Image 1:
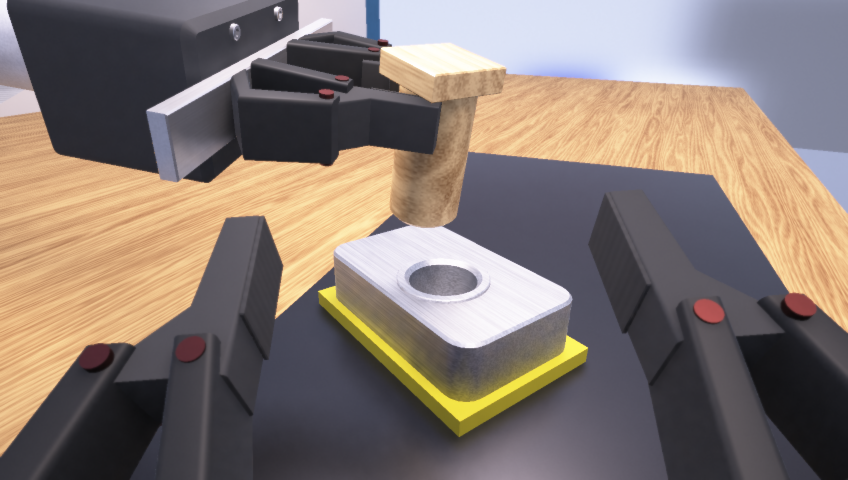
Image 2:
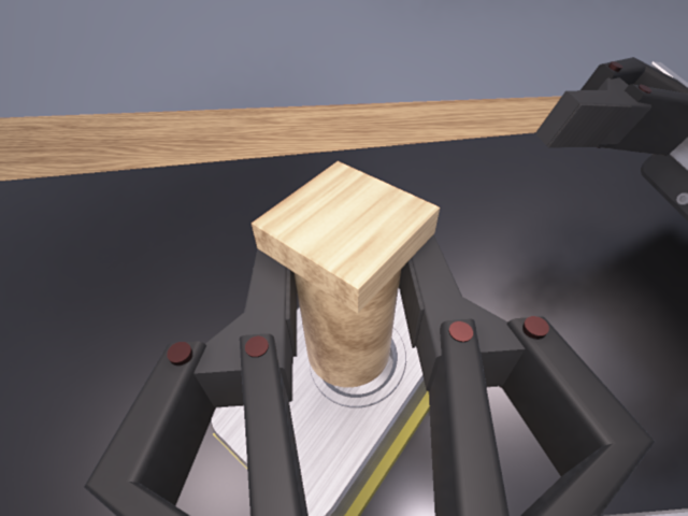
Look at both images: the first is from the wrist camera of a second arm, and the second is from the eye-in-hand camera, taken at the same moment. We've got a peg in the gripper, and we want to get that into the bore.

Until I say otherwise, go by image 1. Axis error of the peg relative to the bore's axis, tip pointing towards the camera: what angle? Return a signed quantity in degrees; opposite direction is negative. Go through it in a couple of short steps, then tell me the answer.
If it were straight, the peg would be seen about 69° from end-on
It's seen about 59° from end-on
Its tail end leans 69 - 59 = 10° towards the camera, so its tip points away from the camera
So: -10

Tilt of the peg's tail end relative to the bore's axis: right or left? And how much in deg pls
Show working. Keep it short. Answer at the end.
Tip at (422, 211)
50 mm back along its center line: (438, 93)
If it were straight, that would be at (424, 86)
The difference has a component of 14.3 px right
At about 2.73 px/mm, that's 14.3 / 2.73 = 5.2 mm
Its tail end leans asin(5.2 / 50) = 6° that way, so its tip points left
So: 6 deg right

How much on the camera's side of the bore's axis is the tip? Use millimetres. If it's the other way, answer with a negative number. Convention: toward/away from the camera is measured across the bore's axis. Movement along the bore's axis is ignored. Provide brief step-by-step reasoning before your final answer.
Image 1: tip at (422, 211), bore at (443, 276)
Image 2: tip at (348, 351), bore at (356, 356)
Let g be the gap along the axis, d the offset away from image 1's camera, and s the offset to the right in image 1
s ≈ -9.4 mm
In image 1 it looks 26.2 mm out along the axis: 0.88 g + 0.47 d + 0.01 s = 26.2
In image 2 it looks -2.0 mm across the axis (right is positive): -0.99 d + 0.11 s = -2.0
Solving: g = 29.4 mm, d = 1.0 mm
So: -1.0
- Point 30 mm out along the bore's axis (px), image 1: (445, 211)
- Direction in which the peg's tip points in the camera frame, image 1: [-0.11, 0.82, 0.57]
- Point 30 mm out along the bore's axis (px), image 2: (344, 326)
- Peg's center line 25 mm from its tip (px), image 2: (347, 309)
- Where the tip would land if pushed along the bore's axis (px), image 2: (359, 378)
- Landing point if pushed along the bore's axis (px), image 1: (422, 274)

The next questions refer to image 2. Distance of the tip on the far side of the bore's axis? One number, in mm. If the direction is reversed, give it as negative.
-9.2

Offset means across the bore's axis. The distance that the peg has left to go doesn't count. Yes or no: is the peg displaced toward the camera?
Yes
